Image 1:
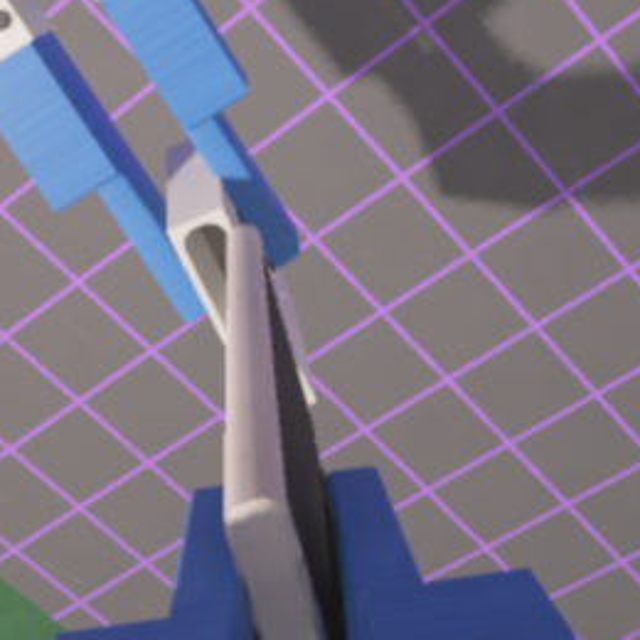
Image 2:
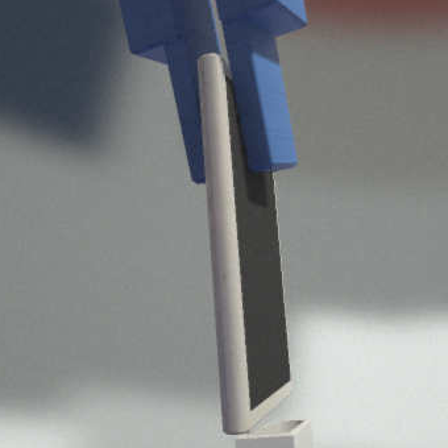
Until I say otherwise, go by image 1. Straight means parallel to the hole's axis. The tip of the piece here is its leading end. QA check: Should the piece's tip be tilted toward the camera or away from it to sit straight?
The tip should be tilted 10° toward the camera.

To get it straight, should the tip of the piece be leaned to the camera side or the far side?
Lean it 10° to the camera side.

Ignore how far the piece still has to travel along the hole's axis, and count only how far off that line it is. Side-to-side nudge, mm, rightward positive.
-6 mm

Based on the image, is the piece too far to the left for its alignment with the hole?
No

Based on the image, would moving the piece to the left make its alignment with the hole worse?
No

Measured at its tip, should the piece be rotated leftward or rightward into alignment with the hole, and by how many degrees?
Leftward, 2°

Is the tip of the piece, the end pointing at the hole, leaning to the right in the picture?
Yes

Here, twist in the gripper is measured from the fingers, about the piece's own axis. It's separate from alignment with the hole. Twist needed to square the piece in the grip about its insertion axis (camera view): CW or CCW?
CW

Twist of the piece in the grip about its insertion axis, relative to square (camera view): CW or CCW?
CCW

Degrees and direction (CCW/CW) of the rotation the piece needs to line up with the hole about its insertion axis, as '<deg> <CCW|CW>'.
8 CCW

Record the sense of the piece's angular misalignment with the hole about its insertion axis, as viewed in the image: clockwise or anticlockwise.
clockwise
